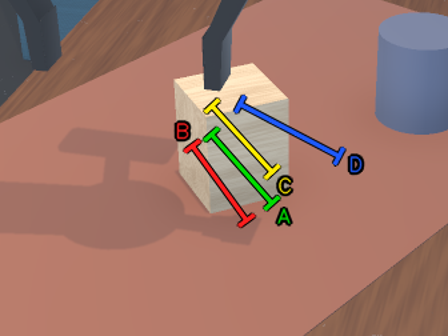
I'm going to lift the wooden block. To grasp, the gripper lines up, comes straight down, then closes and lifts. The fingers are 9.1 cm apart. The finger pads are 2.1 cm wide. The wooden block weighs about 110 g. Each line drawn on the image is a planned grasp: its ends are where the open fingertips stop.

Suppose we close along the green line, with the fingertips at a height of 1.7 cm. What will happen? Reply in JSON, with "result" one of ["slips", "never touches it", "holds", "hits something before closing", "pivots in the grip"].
{"result": "holds"}
